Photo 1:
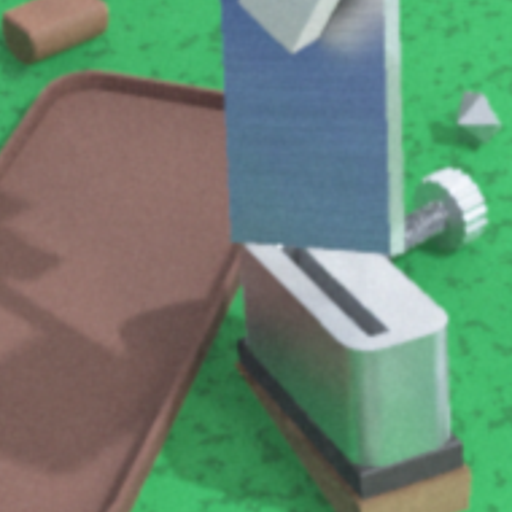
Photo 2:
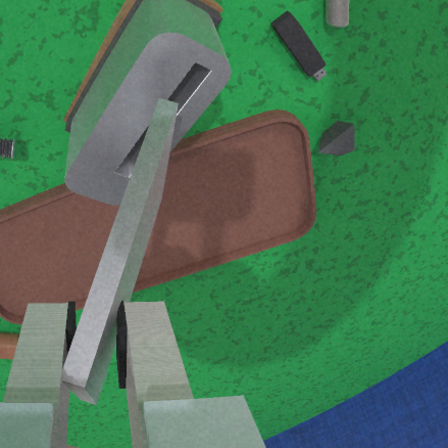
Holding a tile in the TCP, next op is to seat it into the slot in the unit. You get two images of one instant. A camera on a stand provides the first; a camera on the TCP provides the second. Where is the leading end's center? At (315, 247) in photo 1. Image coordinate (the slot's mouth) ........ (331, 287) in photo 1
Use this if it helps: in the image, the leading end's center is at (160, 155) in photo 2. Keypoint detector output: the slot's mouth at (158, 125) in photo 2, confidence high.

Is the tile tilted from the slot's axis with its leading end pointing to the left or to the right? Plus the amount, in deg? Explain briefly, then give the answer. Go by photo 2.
Leading end at (160, 155)
50 mm back along its center line: (124, 266)
If it were straight, that would be at (169, 257)
The difference has a component of 47.2 px to the left
At about 2.92 px/mm, that's 47.2 / 2.92 = 16.2 mm
Its tail end leans asin(16.2 / 50) = 19° that way, so its leading end points to the right
Final answer: 19 degrees right
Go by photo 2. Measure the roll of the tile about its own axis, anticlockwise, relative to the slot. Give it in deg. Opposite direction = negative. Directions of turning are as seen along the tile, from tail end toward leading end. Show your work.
Across its leading end, its midline runs from (152, 153) to (169, 158)
Matched to the slot, that would run from (153, 151) to (167, 159)
So it's rolled about 25° anticlockwise
Final answer: 25
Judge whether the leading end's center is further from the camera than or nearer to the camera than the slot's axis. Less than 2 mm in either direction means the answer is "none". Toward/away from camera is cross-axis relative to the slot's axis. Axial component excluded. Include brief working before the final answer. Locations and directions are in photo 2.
Photo 2: leading end at (160, 155), slot at (158, 125)
Photo 1: leading end at (315, 247), slot at (331, 287)
Let g be the gap along the axis, d the offset away from photo 2's camera, and s the offset to the right in photo 2
s ≈ -0.3 mm
In photo 2 it looks 12.3 mm out along the axis: 0.62 g + 0.79 d = 12.3
In photo 1 it looks -4.4 mm across the axis (right is positive): -0.86 d - 0.51 s = -4.4
Solving: g = 13.1 mm, d = 5.3 mm
Final answer: Further
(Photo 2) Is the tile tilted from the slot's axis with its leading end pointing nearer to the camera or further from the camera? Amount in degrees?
9 degrees nearer
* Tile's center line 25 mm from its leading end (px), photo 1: (312, 167)
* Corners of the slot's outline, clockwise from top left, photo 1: (277, 247), (297, 242), (390, 330), (369, 337)
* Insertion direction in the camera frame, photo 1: [0.05, 0.83, 0.56]
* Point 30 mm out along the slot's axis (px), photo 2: (163, 175)
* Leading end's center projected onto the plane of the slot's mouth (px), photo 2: (158, 135)
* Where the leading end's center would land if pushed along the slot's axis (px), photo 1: (317, 283)
